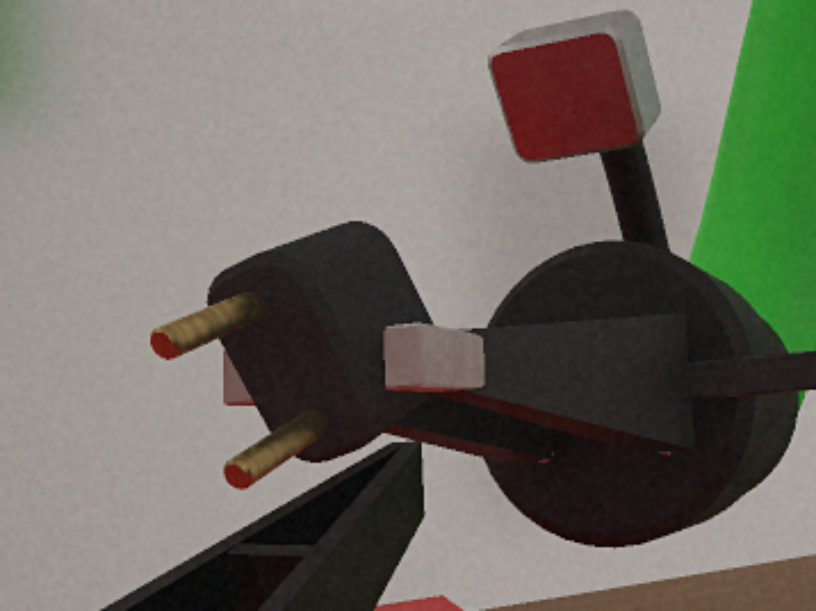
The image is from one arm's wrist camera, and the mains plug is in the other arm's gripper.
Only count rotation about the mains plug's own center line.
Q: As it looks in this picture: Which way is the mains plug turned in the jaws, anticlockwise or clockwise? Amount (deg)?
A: anticlockwise, 14.0 degrees

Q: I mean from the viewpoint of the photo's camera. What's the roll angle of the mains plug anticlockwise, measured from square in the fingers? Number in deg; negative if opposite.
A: 14.0

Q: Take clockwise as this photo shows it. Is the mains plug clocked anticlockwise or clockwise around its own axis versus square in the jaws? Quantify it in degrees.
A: anticlockwise, 14.0 degrees

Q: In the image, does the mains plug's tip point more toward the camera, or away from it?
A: toward
